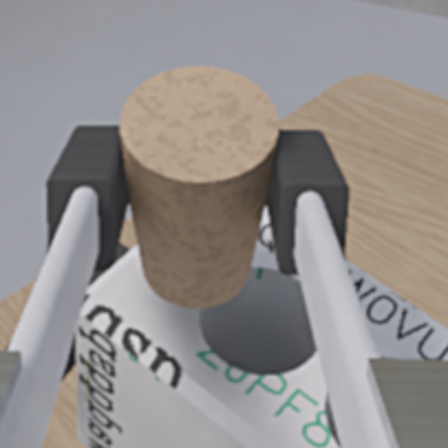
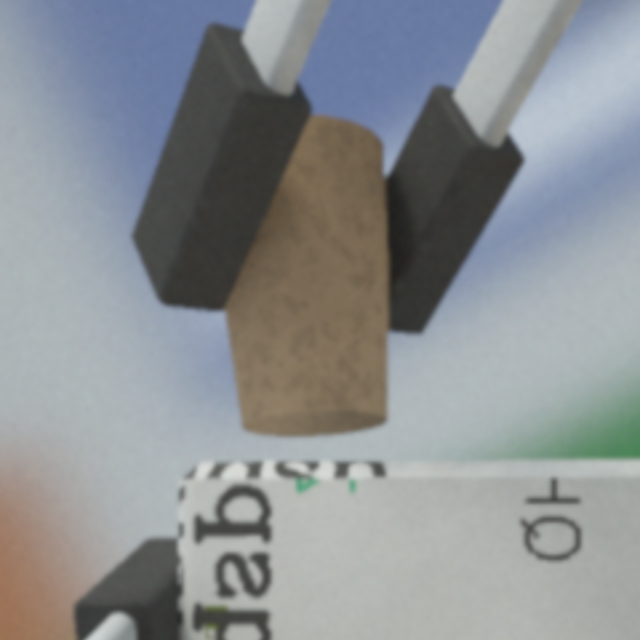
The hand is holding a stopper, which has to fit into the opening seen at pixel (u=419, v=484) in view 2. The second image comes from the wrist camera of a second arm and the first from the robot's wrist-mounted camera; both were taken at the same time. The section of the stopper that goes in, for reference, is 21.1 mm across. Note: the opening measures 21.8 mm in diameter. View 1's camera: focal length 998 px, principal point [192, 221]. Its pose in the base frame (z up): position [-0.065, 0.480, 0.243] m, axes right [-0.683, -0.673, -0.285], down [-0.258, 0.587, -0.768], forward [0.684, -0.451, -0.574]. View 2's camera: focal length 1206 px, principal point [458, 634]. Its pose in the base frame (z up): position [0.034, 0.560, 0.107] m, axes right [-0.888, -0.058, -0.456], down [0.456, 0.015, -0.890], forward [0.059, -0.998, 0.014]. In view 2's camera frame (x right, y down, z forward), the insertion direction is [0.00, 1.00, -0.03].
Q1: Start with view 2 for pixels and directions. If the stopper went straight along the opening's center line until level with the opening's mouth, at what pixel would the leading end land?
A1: [315, 481]
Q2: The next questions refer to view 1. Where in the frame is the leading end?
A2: [196, 262]
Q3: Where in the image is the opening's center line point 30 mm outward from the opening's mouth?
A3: [290, 214]
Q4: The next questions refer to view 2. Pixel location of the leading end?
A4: [315, 424]
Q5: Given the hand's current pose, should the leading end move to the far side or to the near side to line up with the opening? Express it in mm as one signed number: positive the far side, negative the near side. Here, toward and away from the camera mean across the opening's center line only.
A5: +1.6
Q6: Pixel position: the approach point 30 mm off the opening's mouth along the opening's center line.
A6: [419, 253]
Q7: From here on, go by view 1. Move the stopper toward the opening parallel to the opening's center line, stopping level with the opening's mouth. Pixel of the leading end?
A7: [192, 285]
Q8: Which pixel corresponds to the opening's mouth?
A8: [261, 319]
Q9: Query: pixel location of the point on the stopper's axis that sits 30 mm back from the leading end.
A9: [198, 143]
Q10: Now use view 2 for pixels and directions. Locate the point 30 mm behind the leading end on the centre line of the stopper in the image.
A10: [298, 188]
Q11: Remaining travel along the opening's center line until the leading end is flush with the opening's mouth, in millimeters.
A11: 7.2 mm
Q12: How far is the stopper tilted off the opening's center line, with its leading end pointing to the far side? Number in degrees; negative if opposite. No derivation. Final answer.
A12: +2
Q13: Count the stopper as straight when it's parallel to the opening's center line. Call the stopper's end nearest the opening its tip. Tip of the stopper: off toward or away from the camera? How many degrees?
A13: Away, 2°
